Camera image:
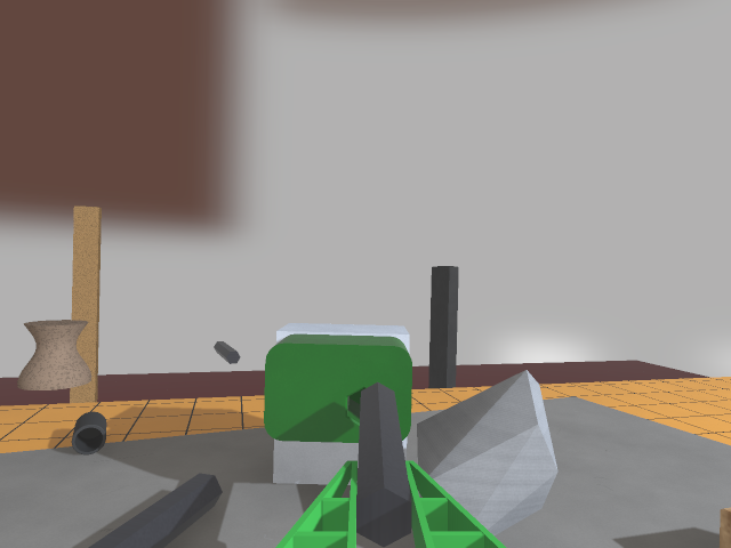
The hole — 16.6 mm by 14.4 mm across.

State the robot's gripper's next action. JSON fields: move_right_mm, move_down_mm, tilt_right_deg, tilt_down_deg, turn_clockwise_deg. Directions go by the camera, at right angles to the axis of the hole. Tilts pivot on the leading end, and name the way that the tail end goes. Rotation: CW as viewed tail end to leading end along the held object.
{"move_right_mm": -6.0, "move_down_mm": 5.8, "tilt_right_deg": 0, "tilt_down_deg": -6, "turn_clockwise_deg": 1}
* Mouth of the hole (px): (363, 407)
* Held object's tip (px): (377, 400)
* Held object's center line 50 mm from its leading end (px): (380, 457)
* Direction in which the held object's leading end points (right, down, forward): [0.00, -0.11, 0.99]
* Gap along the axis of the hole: 11 mm
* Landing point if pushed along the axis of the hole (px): (377, 394)
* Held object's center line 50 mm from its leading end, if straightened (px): (380, 441)
